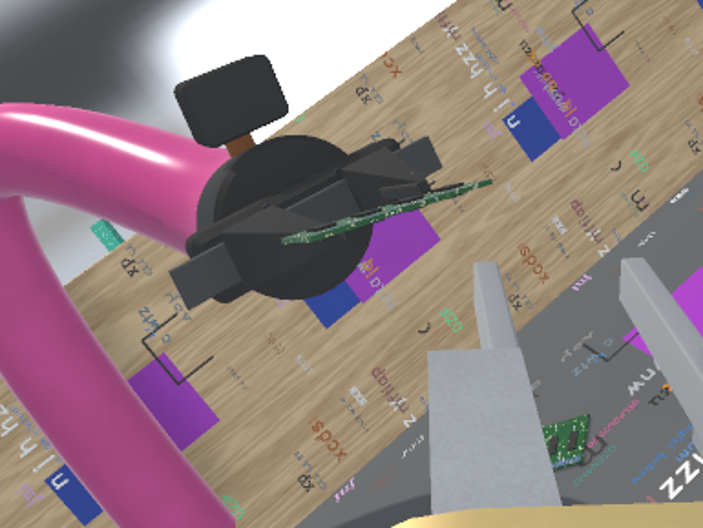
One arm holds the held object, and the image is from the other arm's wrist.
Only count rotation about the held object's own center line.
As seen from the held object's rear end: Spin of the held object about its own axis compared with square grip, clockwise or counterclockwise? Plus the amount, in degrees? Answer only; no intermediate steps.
counterclockwise, 11°
